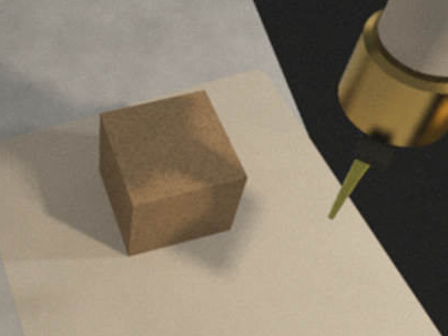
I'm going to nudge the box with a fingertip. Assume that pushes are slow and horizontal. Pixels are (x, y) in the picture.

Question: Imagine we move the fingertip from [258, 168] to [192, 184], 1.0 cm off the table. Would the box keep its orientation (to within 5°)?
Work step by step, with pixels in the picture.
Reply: In the picture, it goes mostly left.
The center of mass is at [166, 173]. Projected to the push's height, it's at [163, 193].
The push's line passes through the center of mass.
Pushing left, through the center of mass, slides it with almost no turn.
Answer: Yes
